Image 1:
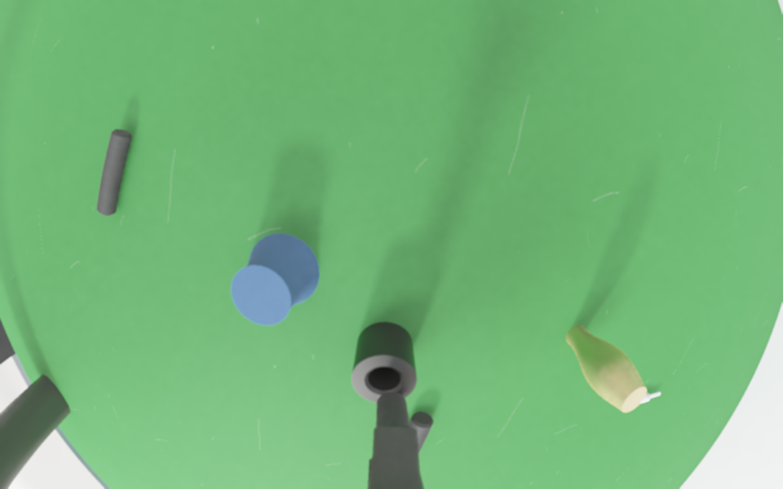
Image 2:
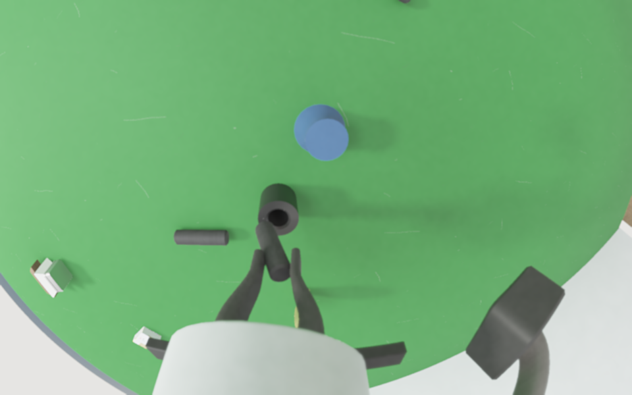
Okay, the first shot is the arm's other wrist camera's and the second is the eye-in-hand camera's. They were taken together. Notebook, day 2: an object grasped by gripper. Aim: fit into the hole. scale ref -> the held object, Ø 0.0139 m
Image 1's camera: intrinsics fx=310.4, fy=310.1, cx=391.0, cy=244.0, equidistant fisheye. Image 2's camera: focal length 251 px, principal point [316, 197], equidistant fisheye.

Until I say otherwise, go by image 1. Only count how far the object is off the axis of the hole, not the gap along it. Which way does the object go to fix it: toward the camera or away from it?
Toward the camera, 11.1 mm.
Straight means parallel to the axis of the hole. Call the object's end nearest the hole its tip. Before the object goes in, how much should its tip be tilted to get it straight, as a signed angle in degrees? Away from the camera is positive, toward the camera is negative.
-14°
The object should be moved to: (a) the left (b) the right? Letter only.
a
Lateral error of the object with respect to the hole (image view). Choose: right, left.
Right
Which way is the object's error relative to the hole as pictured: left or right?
Right
